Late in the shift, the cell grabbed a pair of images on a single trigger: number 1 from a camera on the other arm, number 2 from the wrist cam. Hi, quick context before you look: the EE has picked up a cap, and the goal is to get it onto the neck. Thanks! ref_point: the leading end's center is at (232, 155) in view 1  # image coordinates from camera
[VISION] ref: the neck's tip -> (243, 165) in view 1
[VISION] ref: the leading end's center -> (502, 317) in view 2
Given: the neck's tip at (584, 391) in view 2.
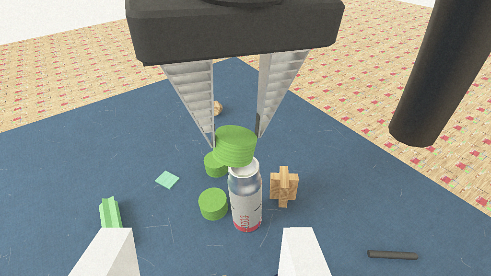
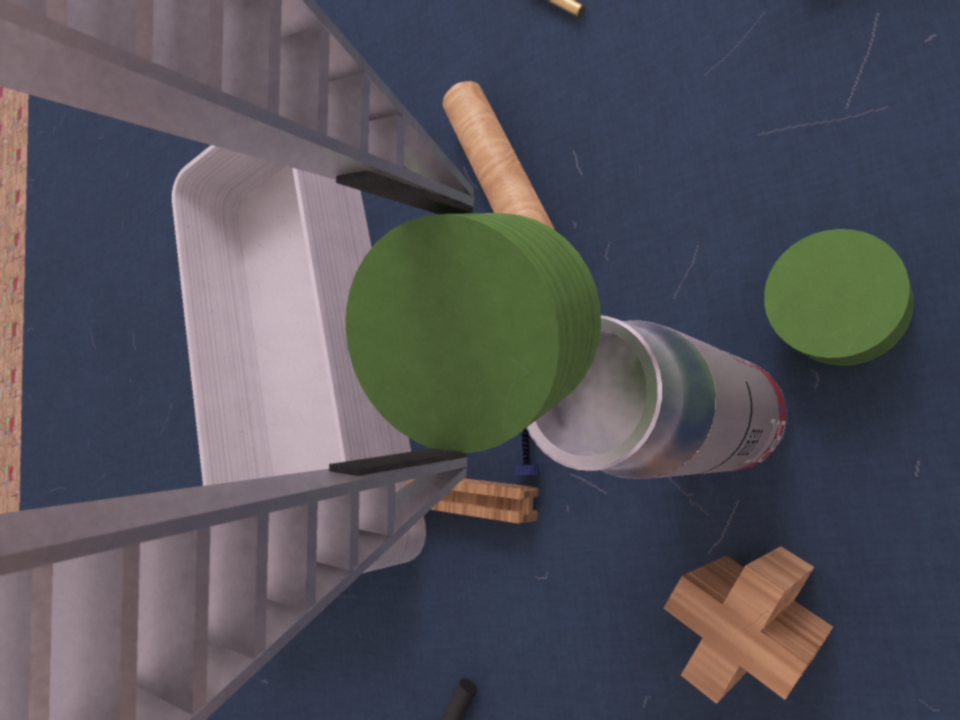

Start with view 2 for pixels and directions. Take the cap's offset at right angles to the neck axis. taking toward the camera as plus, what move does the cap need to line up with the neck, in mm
+8 mm
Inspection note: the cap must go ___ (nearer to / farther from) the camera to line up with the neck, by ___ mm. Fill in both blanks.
Nearer to, 8 mm
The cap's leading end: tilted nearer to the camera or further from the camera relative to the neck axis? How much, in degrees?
12° further
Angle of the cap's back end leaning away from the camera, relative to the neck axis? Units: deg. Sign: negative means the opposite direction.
-12
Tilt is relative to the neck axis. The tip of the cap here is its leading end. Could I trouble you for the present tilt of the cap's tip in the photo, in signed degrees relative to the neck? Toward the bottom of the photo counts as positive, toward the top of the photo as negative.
-15°
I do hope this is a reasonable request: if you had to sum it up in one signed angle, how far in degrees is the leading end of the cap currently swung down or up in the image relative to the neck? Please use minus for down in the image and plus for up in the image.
+15°
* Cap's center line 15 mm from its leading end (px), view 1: (235, 142)
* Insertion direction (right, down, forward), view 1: [0.04, 0.74, 0.68]
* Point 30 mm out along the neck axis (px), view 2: (511, 379)
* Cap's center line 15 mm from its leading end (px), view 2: (466, 329)
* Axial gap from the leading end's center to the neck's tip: 26 mm
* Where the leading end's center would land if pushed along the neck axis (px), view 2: (564, 335)
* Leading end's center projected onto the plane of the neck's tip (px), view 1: (234, 172)
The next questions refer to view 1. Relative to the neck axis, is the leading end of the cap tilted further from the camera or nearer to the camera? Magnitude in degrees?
13° nearer
